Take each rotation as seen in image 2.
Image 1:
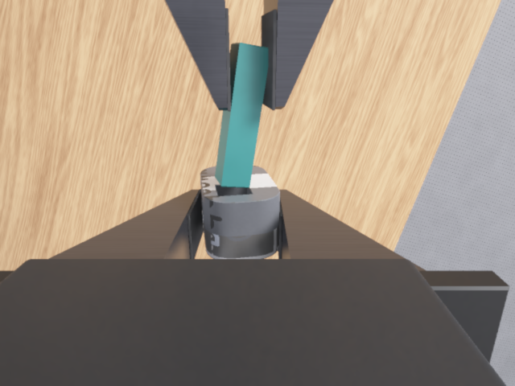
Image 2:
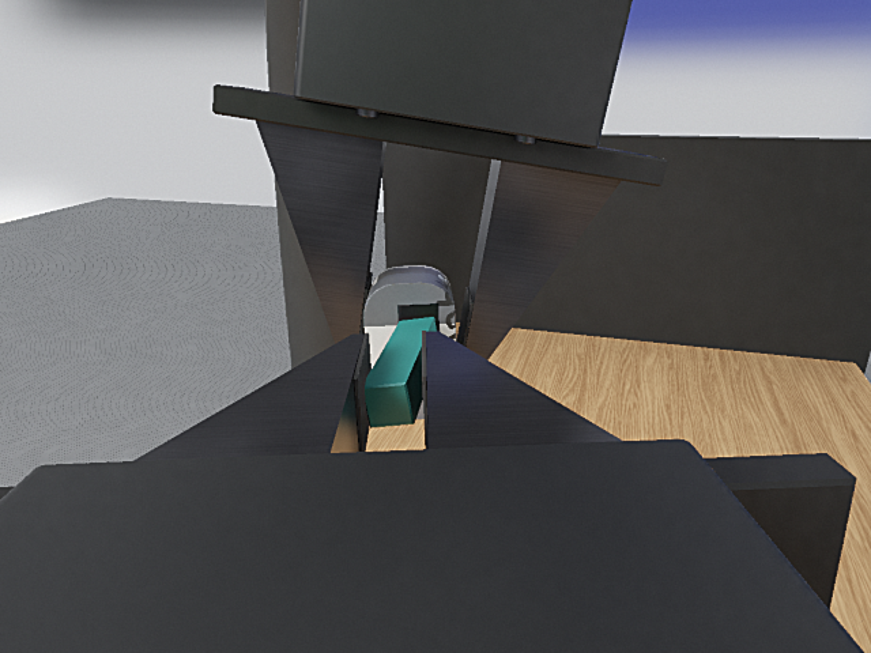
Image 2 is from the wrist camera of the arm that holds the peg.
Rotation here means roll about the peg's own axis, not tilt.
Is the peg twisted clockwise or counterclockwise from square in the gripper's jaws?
counterclockwise

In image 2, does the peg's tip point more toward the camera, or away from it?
away

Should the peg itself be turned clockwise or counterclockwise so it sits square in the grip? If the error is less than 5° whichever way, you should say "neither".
clockwise
